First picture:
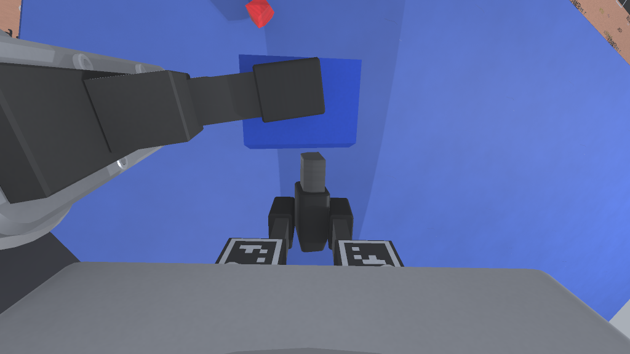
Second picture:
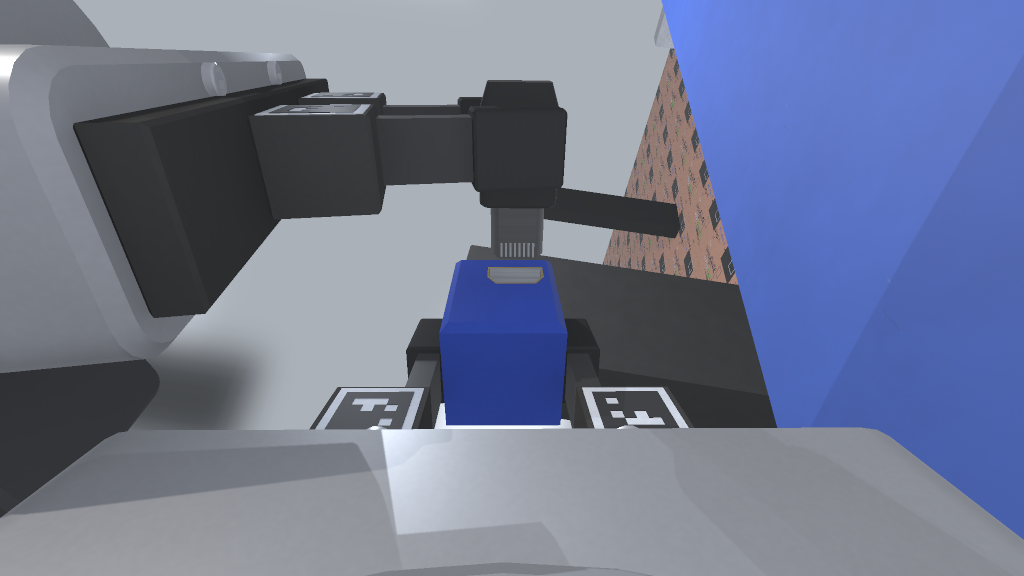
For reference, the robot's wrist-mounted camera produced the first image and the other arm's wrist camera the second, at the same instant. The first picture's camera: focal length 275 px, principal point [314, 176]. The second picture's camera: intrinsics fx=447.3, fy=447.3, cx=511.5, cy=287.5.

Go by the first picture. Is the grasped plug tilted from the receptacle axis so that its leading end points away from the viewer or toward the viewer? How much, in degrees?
0°

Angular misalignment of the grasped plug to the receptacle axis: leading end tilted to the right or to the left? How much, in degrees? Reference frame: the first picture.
0°

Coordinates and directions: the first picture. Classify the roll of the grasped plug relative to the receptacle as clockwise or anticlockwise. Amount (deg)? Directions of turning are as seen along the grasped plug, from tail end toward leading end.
0°

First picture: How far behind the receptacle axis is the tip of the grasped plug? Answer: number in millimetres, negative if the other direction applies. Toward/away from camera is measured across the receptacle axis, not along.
0.2

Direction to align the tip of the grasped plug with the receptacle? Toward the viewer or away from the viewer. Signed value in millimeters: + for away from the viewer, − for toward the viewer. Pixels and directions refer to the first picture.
-0.2

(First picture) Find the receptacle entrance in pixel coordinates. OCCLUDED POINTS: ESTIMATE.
[313, 139]

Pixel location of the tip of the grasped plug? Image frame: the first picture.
[312, 155]

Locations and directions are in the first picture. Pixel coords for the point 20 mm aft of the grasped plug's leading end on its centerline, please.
[311, 204]

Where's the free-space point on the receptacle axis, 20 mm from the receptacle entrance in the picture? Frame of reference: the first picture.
[311, 190]

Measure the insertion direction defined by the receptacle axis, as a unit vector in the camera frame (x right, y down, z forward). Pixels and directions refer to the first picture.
[0.02, -0.95, -0.31]

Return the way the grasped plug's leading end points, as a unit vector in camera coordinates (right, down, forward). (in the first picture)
[0.02, -0.95, -0.31]

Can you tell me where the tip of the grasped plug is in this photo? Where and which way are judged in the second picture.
[516, 252]

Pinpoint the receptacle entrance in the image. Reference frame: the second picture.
[515, 275]

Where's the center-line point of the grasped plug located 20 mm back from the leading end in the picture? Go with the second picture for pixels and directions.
[517, 169]

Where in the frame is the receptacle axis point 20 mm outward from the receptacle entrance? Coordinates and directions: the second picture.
[516, 196]

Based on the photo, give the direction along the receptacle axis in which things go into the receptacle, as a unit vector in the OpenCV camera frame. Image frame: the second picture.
[-0.01, 0.89, 0.46]

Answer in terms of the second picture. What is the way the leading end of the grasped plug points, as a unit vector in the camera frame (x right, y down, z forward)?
[-0.01, 0.89, 0.46]

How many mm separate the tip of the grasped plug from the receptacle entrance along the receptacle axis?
6.1 mm

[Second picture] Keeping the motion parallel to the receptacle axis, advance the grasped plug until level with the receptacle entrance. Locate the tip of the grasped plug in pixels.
[516, 275]

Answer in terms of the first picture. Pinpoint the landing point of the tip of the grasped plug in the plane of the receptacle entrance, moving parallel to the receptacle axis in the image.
[312, 139]
